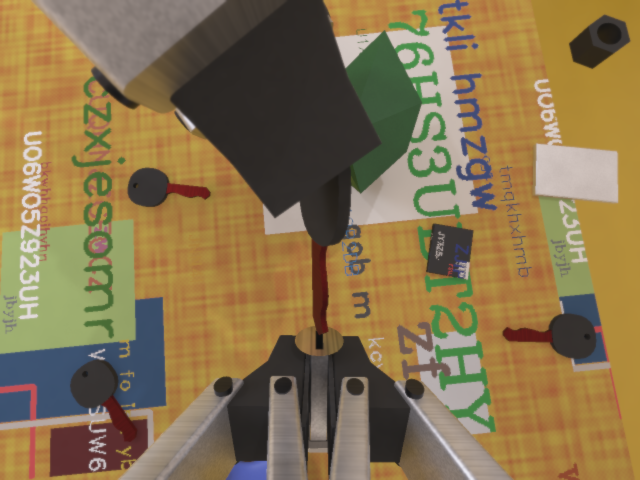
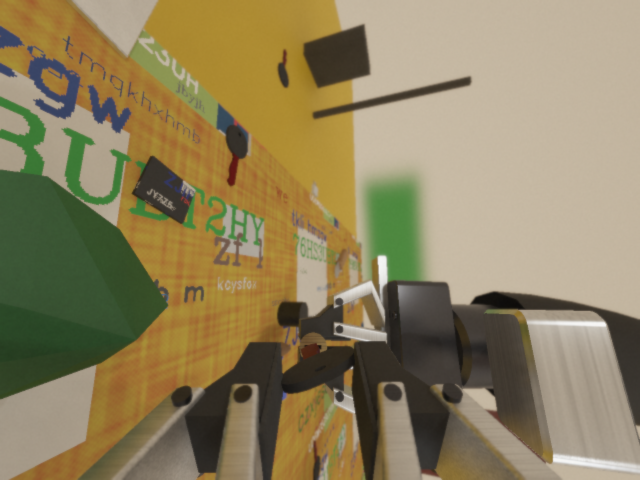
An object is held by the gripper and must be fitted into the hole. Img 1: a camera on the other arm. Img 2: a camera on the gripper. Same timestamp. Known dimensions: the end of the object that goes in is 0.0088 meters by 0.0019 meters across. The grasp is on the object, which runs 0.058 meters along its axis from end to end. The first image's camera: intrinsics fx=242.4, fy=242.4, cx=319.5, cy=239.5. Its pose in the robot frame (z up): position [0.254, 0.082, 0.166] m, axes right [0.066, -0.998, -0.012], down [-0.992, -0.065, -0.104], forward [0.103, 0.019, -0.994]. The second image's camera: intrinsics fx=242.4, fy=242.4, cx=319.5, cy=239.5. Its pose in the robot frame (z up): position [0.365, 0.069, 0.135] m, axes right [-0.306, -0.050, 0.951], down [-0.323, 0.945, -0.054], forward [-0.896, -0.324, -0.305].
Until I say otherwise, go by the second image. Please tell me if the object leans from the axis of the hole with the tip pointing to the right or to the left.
Left
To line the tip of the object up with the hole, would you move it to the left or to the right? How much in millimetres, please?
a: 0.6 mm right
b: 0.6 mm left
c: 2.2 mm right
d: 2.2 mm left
c
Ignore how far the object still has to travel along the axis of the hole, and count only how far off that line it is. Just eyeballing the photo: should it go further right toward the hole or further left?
It should go further right.
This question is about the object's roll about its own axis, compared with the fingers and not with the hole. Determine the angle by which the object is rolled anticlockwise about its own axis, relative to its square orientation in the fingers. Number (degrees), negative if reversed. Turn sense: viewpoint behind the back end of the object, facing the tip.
21
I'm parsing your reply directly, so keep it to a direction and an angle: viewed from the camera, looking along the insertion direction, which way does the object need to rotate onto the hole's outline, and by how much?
clockwise 21°
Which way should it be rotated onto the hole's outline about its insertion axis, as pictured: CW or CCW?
CW
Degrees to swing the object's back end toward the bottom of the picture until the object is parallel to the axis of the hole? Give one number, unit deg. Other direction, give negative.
-1
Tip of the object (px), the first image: [320, 331]
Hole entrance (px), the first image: [319, 339]
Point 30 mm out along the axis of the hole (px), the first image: [320, 244]
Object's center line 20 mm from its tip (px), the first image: [320, 274]
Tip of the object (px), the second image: [308, 346]
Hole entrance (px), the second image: [313, 347]
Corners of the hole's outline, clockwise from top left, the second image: [304, 345], [321, 344], [321, 349], [304, 349]
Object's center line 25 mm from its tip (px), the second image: [313, 356]
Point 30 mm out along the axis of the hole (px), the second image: [312, 357]
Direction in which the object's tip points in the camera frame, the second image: [-0.12, 0.26, 0.96]
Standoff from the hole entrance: 1.2 mm
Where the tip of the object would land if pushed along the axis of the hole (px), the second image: [308, 346]
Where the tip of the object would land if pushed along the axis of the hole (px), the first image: [320, 335]
